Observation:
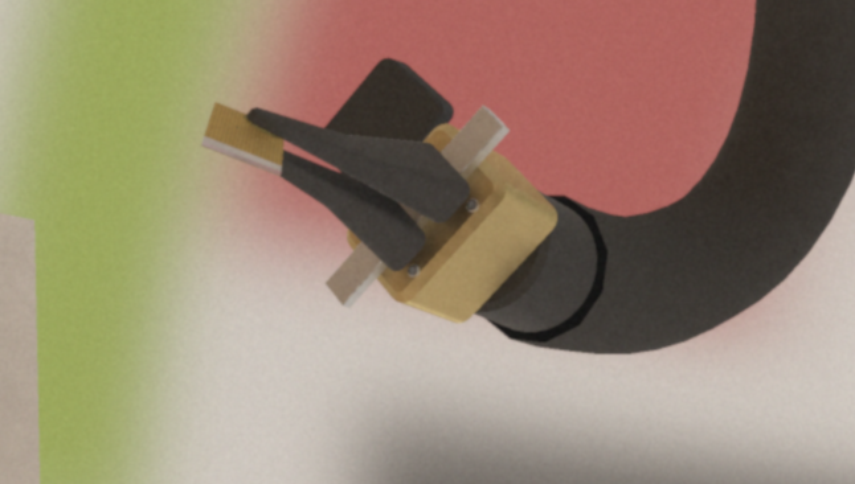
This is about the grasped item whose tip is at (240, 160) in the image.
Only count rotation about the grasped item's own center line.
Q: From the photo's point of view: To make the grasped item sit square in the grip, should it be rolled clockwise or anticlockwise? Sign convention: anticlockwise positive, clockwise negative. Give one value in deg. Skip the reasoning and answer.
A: -18

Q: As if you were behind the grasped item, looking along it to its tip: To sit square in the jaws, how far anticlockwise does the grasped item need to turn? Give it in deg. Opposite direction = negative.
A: +18

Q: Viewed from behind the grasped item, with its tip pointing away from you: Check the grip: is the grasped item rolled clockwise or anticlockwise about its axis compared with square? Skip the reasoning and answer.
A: clockwise

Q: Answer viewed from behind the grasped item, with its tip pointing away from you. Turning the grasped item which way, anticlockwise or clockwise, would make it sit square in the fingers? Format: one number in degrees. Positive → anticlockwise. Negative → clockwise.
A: +18
